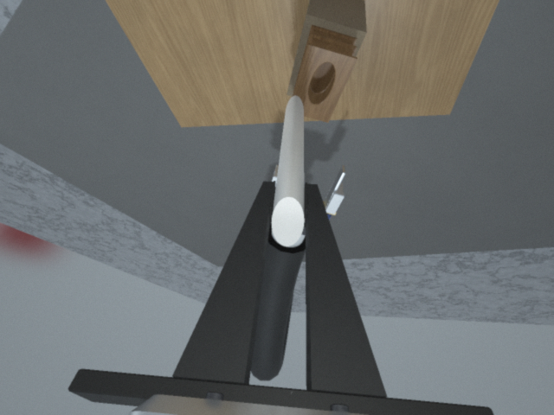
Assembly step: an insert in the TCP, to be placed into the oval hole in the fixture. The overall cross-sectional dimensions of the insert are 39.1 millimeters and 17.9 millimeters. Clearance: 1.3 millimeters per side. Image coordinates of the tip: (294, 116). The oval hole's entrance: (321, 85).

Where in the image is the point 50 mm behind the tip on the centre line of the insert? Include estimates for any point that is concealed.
(292, 142)
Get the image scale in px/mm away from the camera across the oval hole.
1.0
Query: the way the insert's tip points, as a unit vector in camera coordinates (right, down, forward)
[0.08, -0.68, 0.73]
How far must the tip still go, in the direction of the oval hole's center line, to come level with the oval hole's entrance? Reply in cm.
1.8 cm
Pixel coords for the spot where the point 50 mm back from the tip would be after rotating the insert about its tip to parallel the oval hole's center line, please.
(287, 154)
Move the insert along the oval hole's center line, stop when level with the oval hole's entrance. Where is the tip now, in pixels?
(296, 104)
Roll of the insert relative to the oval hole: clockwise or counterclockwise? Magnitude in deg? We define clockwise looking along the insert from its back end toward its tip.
Counterclockwise, 12°
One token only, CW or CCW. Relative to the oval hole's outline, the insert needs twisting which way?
CW
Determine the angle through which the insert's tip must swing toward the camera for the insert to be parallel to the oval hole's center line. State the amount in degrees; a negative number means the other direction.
+15
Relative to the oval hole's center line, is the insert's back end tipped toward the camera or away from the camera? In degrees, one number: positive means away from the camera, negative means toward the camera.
-15
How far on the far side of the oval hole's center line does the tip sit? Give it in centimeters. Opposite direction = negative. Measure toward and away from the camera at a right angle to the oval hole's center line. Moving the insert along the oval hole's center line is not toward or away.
+2.3
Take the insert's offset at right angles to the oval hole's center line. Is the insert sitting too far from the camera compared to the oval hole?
Yes
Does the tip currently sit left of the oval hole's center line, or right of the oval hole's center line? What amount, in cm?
Left, 2.0 cm
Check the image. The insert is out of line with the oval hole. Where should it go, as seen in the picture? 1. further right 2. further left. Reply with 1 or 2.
1
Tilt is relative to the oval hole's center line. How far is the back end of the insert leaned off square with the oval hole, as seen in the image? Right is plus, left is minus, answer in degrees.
4°
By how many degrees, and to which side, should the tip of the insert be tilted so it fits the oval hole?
4° to the right
